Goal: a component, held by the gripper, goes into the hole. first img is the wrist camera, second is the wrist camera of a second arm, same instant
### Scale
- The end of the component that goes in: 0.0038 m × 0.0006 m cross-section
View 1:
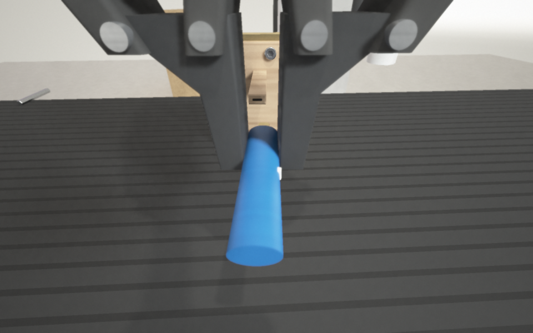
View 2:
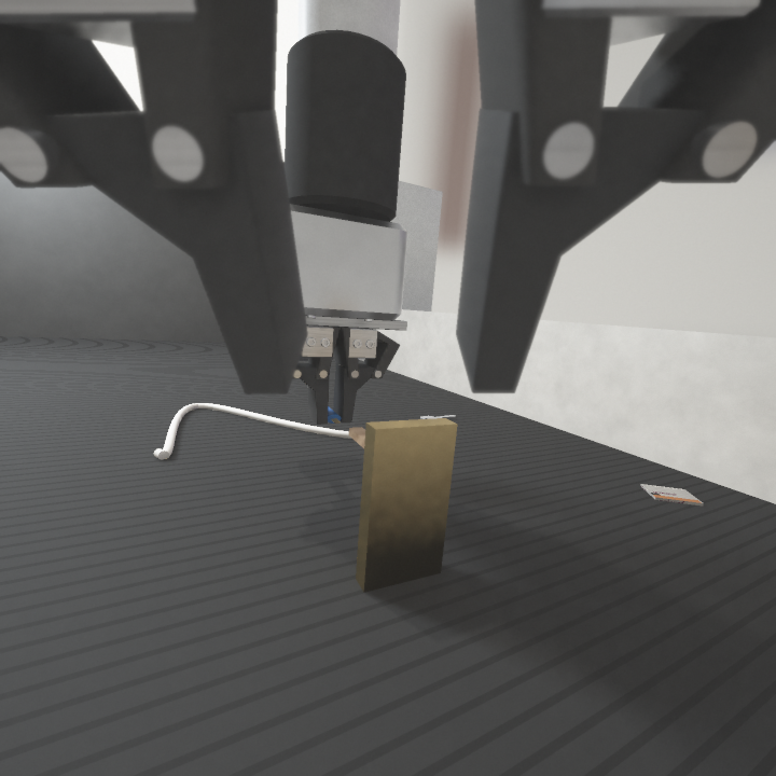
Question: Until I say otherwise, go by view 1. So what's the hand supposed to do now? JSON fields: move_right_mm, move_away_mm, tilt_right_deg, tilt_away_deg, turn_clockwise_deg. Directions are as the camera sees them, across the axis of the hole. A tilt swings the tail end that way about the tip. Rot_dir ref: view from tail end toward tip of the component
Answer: {"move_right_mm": -3.1, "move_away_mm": -0.8, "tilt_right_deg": 1, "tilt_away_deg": 0, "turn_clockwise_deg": 0}
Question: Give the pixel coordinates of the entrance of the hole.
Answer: (257, 99)
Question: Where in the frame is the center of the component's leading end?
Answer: (263, 122)
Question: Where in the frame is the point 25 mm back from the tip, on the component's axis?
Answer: (261, 164)
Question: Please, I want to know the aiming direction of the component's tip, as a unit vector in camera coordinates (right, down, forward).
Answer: [0.02, -0.58, 0.81]
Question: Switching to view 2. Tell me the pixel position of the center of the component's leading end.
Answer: (337, 422)
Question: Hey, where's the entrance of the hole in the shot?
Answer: (355, 430)
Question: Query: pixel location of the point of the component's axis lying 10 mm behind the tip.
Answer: (332, 418)
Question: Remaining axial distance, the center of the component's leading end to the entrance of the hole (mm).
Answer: 20 mm
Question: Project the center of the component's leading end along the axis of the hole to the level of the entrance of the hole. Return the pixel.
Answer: (349, 433)
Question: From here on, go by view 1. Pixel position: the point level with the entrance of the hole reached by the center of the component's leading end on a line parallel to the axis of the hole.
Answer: (264, 102)
